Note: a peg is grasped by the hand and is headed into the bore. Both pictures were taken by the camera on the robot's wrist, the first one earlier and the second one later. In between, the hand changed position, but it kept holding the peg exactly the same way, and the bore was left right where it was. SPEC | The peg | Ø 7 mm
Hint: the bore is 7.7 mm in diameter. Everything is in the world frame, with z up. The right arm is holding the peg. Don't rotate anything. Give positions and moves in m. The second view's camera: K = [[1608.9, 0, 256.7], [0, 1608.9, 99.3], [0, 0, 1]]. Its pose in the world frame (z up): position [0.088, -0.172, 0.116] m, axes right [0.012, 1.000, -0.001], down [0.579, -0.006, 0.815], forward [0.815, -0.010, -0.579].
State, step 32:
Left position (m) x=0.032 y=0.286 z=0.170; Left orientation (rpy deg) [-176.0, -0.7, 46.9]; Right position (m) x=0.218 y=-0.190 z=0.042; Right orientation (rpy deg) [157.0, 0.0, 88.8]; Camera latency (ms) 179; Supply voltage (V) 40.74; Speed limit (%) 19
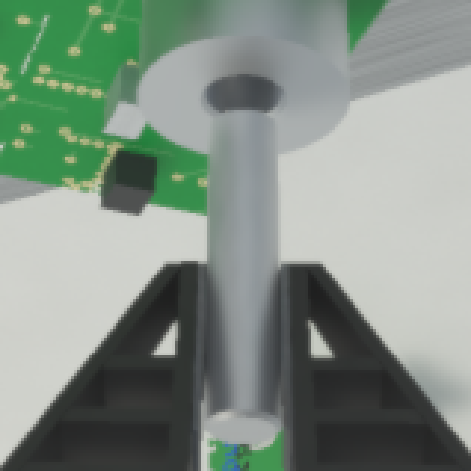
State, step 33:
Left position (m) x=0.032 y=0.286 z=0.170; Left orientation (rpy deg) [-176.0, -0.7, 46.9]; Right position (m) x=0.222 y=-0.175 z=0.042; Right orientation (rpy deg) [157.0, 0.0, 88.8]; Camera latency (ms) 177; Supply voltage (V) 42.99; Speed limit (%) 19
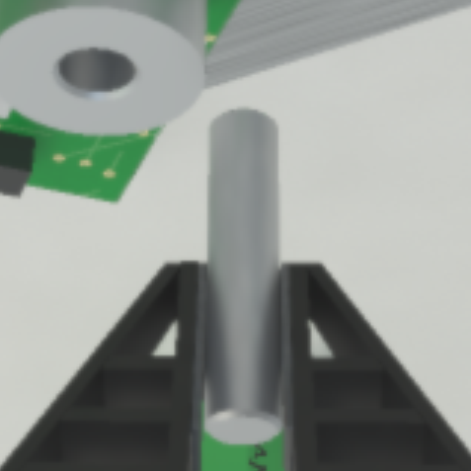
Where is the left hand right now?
x=0.032 y=0.286 z=0.170
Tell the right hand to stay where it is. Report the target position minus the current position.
x=0.000 y=0.000 z=0.000
